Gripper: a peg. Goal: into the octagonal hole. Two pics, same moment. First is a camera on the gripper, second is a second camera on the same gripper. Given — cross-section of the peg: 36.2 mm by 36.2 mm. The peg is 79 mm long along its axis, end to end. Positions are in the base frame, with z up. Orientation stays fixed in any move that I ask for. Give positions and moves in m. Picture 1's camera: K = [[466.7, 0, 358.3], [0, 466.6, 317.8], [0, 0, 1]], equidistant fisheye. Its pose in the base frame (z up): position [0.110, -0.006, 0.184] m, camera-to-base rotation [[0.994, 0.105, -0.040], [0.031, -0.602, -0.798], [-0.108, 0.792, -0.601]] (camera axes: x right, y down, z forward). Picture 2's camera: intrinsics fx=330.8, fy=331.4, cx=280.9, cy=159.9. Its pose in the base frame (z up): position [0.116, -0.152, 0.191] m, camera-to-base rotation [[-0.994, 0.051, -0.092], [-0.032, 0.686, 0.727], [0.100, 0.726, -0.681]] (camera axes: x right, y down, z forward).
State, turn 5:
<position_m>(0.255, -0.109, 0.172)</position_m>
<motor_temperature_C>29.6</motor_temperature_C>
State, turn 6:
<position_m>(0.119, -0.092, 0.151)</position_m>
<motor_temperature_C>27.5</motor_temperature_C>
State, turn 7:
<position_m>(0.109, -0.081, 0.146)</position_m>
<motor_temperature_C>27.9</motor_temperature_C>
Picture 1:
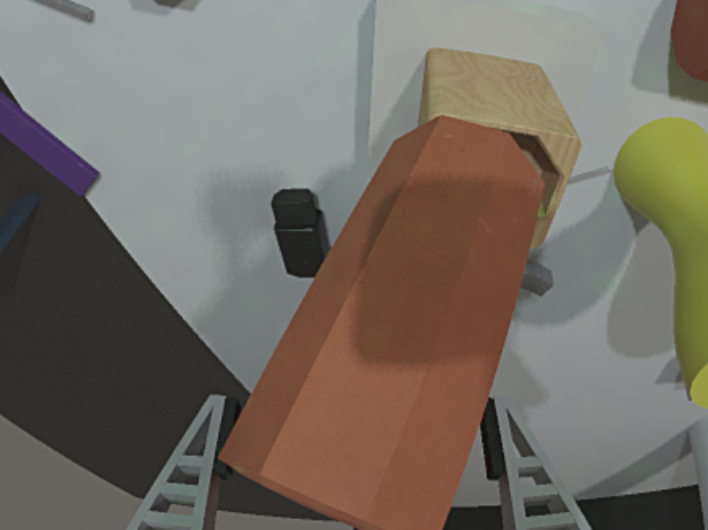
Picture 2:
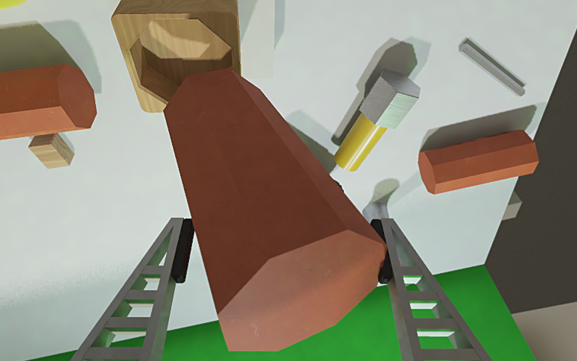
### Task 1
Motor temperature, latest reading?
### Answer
27.9 C

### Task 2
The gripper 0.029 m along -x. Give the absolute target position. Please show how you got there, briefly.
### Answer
Now at (0.109, -0.081, 0.146)
Move by (-0.029, 0.000, 0.000)
x: 0.109 - 0.029 = 0.080
y: -0.081 + 0.000 = -0.081
z: 0.146 + 0.000 = 0.146
Answer: (0.080, -0.081, 0.146)
